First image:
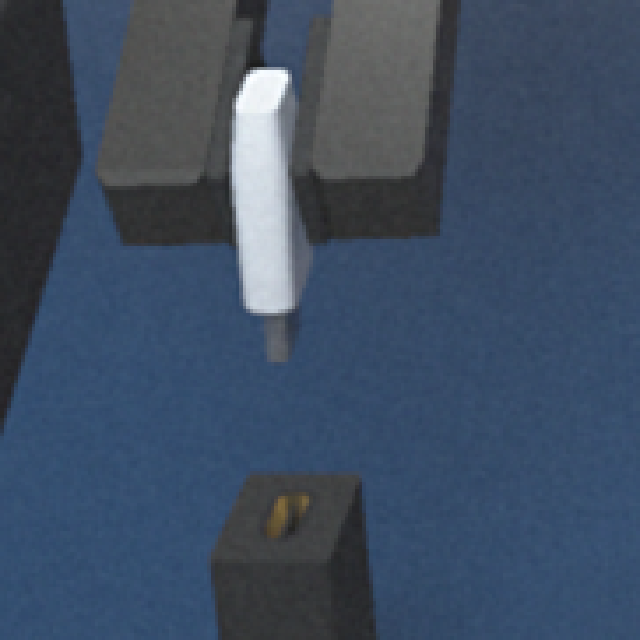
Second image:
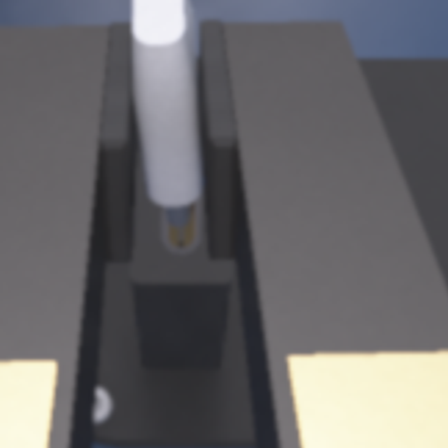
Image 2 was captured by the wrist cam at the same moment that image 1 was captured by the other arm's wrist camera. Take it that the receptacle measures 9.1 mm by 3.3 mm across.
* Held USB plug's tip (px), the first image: [284, 342]
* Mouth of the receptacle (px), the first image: [286, 515]
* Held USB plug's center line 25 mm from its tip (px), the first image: [265, 125]
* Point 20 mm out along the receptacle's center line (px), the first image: [266, 338]
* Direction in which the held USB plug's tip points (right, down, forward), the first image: [0.02, 0.89, 0.46]
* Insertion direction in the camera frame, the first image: [0.06, 0.94, 0.34]
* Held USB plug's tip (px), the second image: [178, 195]
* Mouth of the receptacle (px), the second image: [181, 214]
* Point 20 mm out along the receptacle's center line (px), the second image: [181, 133]
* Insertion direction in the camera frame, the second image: [0.00, 0.53, 0.85]
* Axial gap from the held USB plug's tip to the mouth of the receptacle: 16.7 mm
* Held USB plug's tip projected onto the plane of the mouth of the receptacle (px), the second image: [179, 257]
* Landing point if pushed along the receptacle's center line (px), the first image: [300, 487]
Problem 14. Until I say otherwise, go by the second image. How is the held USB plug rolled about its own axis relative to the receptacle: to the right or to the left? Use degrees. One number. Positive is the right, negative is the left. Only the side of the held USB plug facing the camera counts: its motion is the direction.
2
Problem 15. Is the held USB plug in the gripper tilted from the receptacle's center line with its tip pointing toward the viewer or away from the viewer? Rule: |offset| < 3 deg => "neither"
Toward
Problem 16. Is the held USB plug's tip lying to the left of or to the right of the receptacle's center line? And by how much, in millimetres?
Left, 0.3 mm
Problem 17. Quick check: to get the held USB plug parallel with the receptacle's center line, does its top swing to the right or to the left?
Right
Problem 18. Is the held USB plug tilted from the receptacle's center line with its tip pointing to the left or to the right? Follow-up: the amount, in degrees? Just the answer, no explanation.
Right, 3 deg
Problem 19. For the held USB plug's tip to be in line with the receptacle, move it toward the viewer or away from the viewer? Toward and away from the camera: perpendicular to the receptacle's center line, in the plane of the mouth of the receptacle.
Away
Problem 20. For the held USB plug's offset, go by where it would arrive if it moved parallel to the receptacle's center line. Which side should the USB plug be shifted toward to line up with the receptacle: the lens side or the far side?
the far side
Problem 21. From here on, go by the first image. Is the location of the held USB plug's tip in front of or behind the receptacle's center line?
Behind
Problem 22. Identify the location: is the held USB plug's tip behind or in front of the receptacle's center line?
Behind
